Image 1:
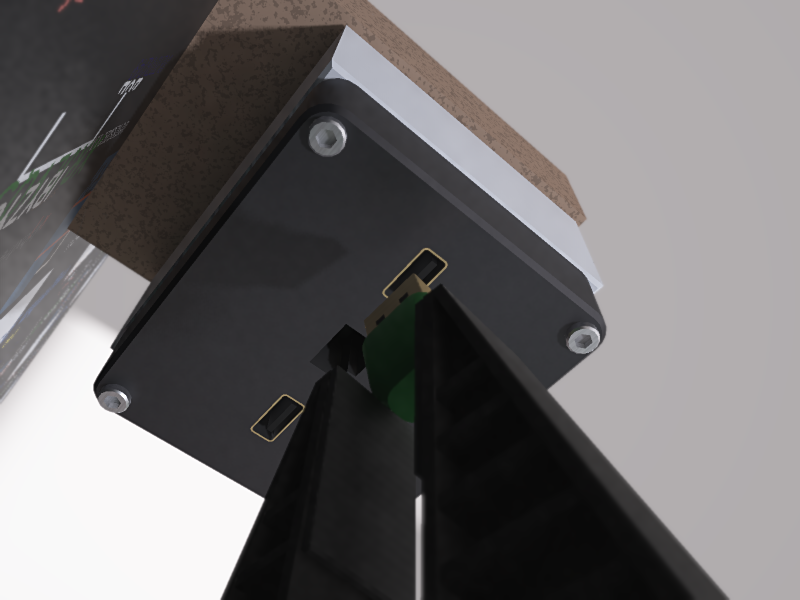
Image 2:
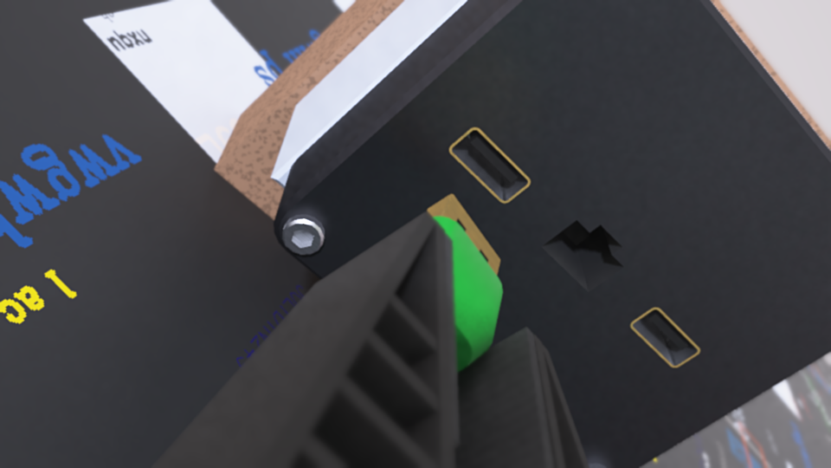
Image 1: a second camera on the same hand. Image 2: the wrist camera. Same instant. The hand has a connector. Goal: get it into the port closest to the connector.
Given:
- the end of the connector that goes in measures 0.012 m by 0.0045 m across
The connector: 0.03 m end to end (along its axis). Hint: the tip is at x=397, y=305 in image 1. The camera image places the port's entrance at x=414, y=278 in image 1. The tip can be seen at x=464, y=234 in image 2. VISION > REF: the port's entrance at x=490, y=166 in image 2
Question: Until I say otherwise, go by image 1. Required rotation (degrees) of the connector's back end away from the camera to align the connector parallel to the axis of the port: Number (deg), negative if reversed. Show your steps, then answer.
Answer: Tip at x=397, y=305
10 mm back along its center line: x=405, y=327
If it were straight, that would be at x=395, y=338
The difference has a component of 9.4 px toward the camera
At about 5.29 px/mm, that's 9.4 / 5.29 = 1.8 mm
Its back end leans asin(1.8 / 10) = 10° that way, so its tip points away from the camera
=> 10
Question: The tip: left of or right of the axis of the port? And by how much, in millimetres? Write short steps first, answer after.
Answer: Tip at x=397, y=305, port at x=414, y=278
Gap along the axis ≈ 16.5 mm
Pushed straight in, it lands at x=399, y=259
Its miss has a component of 15.9 px left
Scale that way ≈ 5.25 px/mm
Offset = 15.9 / 5.25 = 3.0 mm
=> left, 3.0 mm
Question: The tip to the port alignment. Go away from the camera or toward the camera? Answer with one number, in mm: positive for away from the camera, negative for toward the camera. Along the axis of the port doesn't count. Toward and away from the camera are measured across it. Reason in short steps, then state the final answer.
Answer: Image 1: tip at x=397, y=305, port at x=414, y=278
Image 2: tip at x=464, y=234, port at x=490, y=166
Let g be the gap along the axis, d the offset away from image 1's camera, and s the offset to the right in image 1
s ≈ -3.0 mm
In image 1 it looks 4.5 mm out along the axis: 0.49 g + 0.87 d + 0.02 s = 4.5
In image 2 it looks -4.7 mm across the axis (right is positive): 0.96 d + 0.27 s = -4.7
Solving: g = 16.5 mm, d = -4.1 mm
=> 4.1
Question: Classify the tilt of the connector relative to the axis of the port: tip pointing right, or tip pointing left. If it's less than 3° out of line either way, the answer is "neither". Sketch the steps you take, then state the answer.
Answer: Tip at x=397, y=305
10 mm back along its center line: x=405, y=327
If it were straight, that would be at x=395, y=338
The difference has a component of 9.4 px right
At about 6.34 px/mm, that's 9.4 / 6.34 = 1.5 mm
Its back end leans asin(1.5 / 10) = 9° that way, so its tip points left
=> left
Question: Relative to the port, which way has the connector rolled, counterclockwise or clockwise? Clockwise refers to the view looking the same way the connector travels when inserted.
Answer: clockwise
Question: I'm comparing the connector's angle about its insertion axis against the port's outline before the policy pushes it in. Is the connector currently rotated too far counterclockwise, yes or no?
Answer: No.
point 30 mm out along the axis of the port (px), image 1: x=414, y=372
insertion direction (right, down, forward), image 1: [0.02, -0.51, 0.86]
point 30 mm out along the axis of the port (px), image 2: x=502, y=273
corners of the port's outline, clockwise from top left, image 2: x=449, y=149, x=475, y=127, x=529, y=182, x=504, y=202
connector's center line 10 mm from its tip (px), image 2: x=454, y=262
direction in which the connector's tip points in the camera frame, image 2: [0.18, -0.35, 0.92]
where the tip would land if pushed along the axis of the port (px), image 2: x=461, y=180
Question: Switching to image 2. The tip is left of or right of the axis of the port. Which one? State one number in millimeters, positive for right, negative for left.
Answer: -4.7
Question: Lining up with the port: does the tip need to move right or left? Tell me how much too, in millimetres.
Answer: right, 4.7 mm
